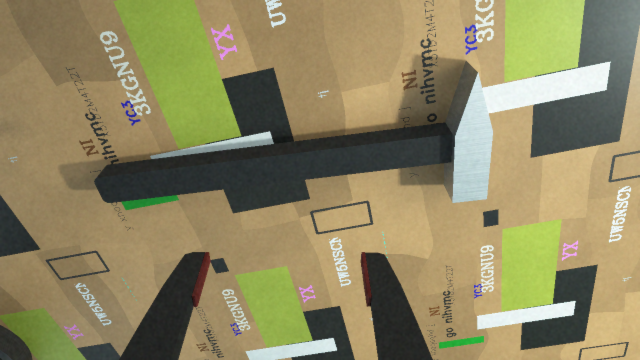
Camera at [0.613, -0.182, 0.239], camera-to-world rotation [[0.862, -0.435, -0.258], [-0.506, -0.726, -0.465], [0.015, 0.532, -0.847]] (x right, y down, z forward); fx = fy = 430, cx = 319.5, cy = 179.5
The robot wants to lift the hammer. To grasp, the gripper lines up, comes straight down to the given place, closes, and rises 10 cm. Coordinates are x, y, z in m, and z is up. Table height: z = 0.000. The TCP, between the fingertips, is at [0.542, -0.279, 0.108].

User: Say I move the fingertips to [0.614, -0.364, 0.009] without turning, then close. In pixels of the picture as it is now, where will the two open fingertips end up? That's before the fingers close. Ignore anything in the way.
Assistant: [411, 193] and [505, 194]

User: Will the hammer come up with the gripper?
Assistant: No

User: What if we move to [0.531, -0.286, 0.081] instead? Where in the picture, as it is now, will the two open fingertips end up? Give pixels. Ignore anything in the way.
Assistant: [211, 236] and [341, 236]

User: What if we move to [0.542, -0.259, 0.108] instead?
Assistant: [177, 222] and [337, 223]

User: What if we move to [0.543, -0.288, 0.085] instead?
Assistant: [235, 234] and [368, 235]

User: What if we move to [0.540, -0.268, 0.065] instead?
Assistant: [210, 183] and [337, 183]

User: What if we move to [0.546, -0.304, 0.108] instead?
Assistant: [255, 290] and [396, 290]

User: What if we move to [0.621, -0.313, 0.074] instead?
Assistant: [406, 186] and [537, 187]

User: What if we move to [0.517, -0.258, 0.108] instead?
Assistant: [128, 247] and [282, 247]

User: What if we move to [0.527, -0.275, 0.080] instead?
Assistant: [190, 222] and [321, 222]
